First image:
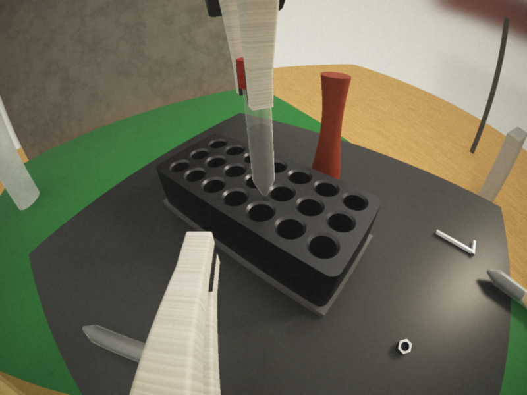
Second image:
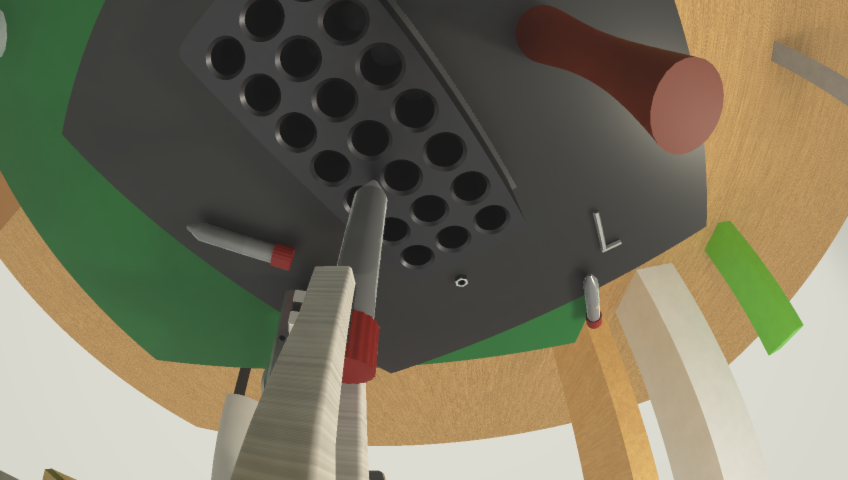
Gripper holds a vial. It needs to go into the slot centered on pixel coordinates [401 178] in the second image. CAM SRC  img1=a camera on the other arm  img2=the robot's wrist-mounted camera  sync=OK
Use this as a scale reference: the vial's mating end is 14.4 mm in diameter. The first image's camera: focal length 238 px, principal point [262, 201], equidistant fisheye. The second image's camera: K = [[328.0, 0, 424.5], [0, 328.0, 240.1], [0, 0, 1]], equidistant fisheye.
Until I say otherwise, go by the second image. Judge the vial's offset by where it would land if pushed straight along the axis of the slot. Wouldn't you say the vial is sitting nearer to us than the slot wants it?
No
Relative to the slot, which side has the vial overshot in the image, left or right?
Left
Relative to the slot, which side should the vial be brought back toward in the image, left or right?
Right
